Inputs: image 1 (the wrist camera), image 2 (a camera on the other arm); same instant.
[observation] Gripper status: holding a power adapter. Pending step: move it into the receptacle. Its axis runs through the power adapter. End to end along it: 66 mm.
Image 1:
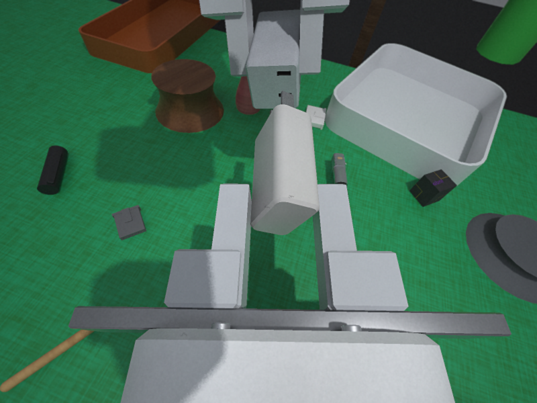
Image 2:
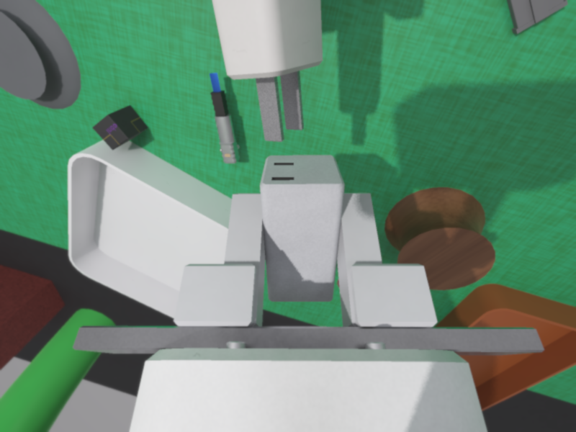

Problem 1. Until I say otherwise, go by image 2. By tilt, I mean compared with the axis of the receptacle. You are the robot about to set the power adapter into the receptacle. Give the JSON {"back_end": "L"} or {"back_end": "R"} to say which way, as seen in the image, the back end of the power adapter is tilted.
{"back_end": "L"}
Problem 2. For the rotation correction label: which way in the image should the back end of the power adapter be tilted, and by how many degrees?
Right, 5°
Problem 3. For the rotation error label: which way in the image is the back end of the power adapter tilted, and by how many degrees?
Left, 5°
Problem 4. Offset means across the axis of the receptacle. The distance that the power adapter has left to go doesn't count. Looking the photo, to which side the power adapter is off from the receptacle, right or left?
Right
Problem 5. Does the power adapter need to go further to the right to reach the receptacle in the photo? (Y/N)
N
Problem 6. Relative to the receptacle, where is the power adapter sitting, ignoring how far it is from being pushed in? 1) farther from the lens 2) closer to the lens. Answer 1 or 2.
1
